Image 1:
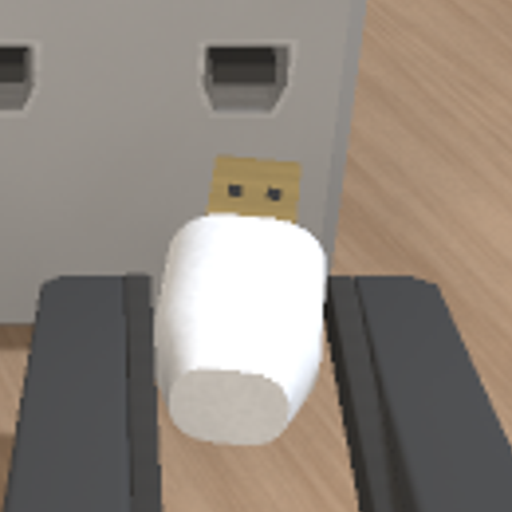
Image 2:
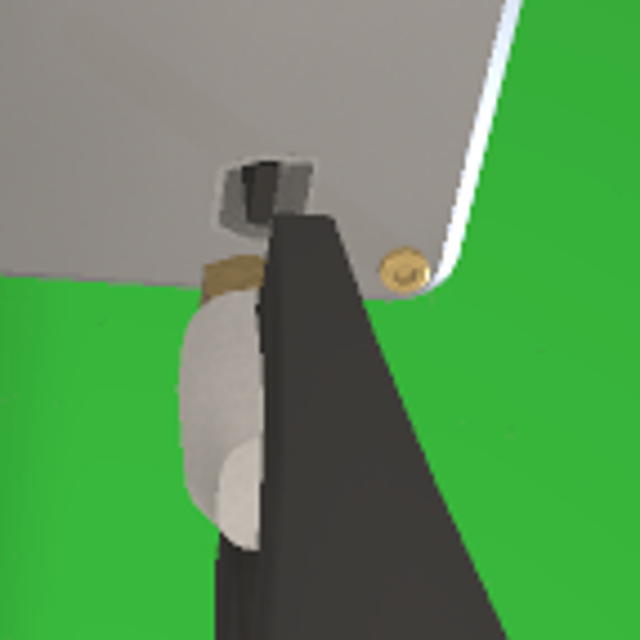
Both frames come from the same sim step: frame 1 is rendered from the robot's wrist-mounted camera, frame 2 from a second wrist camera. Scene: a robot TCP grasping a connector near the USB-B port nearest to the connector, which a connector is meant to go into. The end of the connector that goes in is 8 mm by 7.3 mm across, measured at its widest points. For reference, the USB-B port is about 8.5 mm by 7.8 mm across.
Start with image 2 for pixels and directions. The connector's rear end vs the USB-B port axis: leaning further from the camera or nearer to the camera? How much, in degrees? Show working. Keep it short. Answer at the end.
If it were straight, the connector would be seen about 36° from end-on
It's seen about 27° from end-on
Its rear end leans 36 - 27 = 9° nearer to the camera, so its tip points further from the camera
Answer: nearer, 9°
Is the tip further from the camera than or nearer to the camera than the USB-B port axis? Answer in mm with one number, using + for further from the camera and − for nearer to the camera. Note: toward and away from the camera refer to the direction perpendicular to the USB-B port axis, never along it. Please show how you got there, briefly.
Image 2: tip at (243, 296), USB-B port at (264, 200)
Image 1: tip at (256, 189), USB-B port at (245, 78)
Let g be the gap along the axis, d the offset away from image 2's camera, and s the offset to the right in image 2
s ≈ -2.9 mm
In image 2 it looks 7.8 mm out along the axis: 0.55 g + 0.84 d + 0.01 s = 7.8
In image 1 it looks -0.6 mm across the axis (right is positive): 1.0 d - 0.03 s = -0.6
Solving: g = 15.3 mm, d = -0.7 mm
Answer: -0.7
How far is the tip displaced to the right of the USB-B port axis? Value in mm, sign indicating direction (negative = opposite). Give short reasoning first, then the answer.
Tip at (243, 296), USB-B port at (264, 200)
Gap along the axis ≈ 15.3 mm
Pushed straight in, it lands at (232, 198)
Its miss has a component of 31.4 px to the left
Scale that way ≈ 10.97 px/mm
Offset = 31.4 / 10.97 = 2.9 mm
Answer: -2.9
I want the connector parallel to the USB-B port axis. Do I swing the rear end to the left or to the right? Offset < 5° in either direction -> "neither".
neither
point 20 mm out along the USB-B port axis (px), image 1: (262, 192)
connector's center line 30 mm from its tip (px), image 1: (228, 404)
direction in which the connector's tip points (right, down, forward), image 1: [0.16, -0.62, 0.77]
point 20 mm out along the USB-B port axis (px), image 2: (282, 332)
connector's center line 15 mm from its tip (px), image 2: (257, 384)
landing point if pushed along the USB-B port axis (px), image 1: (243, 103)
